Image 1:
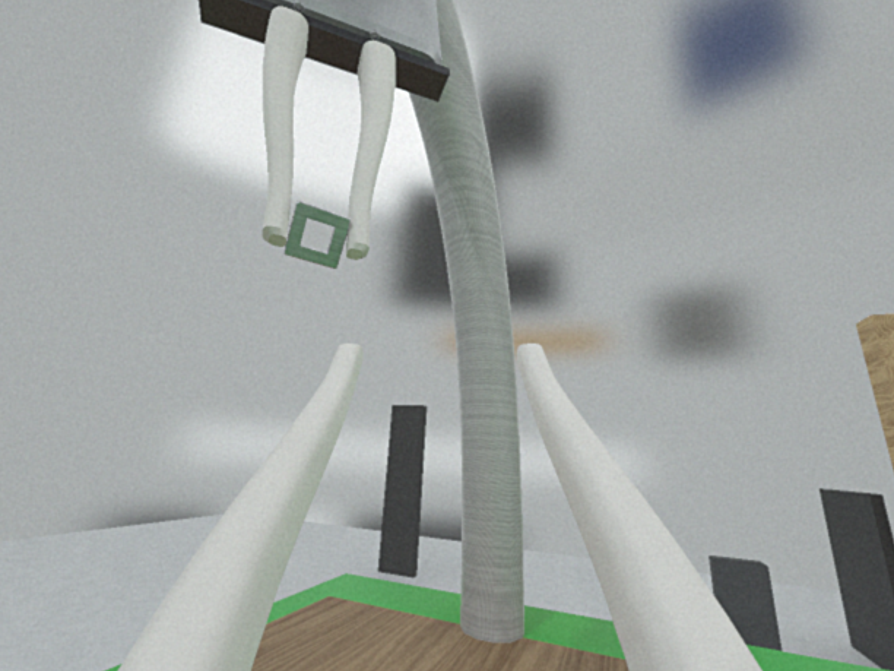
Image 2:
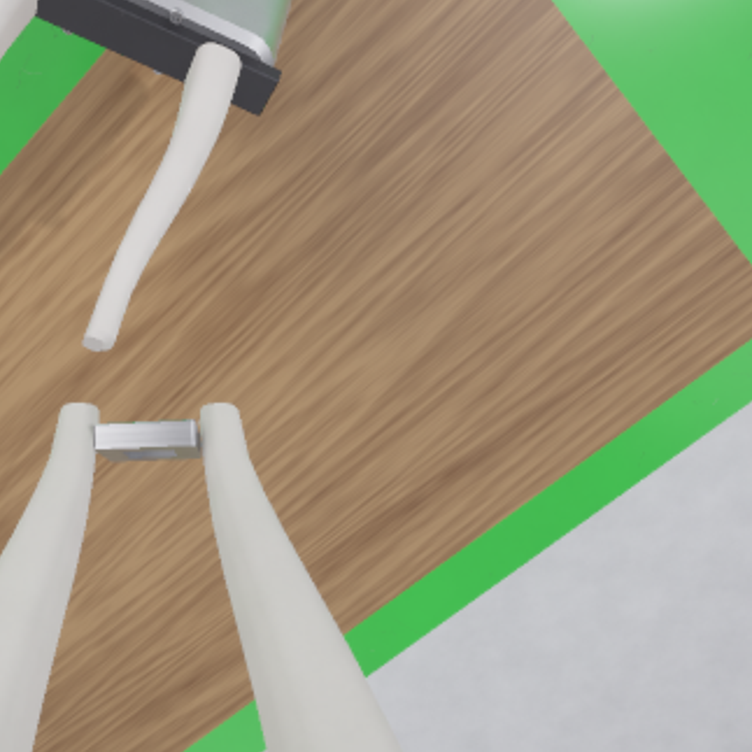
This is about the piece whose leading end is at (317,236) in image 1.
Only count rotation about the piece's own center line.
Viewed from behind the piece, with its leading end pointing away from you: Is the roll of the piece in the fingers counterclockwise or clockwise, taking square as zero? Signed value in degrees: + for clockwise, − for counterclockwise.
-7.3

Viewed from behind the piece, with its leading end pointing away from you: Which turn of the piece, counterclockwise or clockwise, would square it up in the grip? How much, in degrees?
clockwise, 7.3°

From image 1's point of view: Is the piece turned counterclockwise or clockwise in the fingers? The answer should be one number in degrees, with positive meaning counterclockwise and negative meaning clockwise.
-7.3

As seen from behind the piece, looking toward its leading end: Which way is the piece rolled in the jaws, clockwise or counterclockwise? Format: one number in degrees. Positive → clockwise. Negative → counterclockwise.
-7.3
